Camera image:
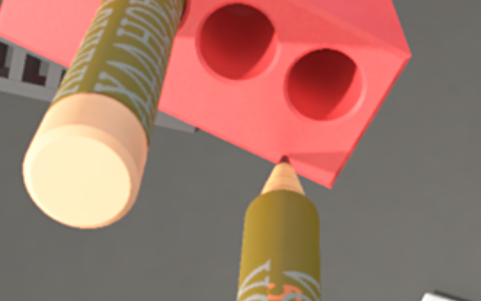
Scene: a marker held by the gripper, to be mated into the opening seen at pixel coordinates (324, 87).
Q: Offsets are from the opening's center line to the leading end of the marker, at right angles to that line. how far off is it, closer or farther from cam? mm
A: farther, 14.1 mm
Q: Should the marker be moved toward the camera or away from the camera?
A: toward the camera
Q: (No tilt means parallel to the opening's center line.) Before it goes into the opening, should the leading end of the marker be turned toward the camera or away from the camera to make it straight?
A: away
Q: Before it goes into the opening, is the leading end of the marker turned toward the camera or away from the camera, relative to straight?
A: toward
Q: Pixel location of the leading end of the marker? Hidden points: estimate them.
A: (284, 157)
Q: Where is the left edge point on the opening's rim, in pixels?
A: (286, 90)
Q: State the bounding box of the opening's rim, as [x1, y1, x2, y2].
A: [286, 49, 362, 122]
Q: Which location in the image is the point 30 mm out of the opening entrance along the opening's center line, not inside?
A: (333, 152)
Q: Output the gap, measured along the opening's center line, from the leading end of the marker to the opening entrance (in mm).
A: 1.1
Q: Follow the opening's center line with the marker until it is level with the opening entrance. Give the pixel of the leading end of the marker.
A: (284, 155)
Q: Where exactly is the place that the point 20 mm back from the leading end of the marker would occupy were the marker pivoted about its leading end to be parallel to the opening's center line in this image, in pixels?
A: (286, 203)
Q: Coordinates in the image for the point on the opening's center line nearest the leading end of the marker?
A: (325, 89)
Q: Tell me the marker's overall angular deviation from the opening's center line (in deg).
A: 4
